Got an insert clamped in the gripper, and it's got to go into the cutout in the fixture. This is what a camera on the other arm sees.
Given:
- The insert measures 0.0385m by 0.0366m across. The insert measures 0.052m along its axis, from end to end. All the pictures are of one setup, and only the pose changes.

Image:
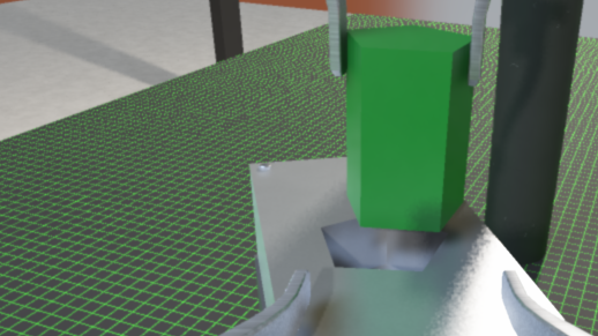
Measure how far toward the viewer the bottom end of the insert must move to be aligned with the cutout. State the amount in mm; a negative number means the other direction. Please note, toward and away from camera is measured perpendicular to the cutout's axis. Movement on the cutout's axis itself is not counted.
13
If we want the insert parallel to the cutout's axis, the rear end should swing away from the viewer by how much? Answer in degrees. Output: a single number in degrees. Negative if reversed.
0
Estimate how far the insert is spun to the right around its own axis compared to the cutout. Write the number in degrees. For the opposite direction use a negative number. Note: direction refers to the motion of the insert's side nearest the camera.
-1

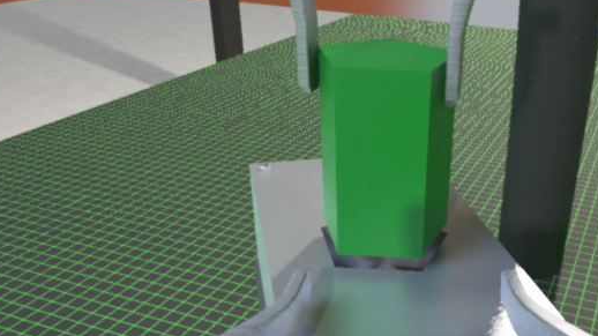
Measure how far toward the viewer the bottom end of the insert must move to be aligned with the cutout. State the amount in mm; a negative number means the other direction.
-1
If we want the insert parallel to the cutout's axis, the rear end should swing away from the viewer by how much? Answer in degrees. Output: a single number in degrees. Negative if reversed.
0
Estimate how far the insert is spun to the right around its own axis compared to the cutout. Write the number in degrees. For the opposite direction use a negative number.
0
